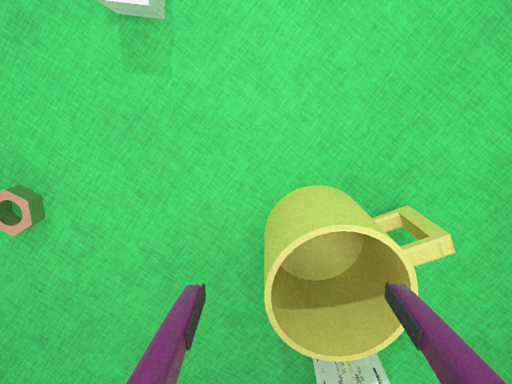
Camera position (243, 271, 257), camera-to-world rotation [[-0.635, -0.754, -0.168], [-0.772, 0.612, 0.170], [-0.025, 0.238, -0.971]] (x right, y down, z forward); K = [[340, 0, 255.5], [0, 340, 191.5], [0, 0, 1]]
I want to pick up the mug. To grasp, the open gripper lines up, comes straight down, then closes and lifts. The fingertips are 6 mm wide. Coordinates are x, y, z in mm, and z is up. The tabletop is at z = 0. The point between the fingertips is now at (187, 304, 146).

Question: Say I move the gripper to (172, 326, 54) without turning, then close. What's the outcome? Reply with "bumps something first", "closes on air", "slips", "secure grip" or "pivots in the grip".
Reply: secure grip

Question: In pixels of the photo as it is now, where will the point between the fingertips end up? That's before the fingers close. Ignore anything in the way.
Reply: (268, 252)

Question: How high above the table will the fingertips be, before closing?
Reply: 54 mm

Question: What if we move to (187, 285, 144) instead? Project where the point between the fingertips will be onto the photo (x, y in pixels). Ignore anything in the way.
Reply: (335, 259)

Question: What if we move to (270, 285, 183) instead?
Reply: (135, 50)

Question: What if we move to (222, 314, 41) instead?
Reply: (234, 178)

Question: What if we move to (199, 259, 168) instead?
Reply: (403, 207)

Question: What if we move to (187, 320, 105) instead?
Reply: (261, 266)
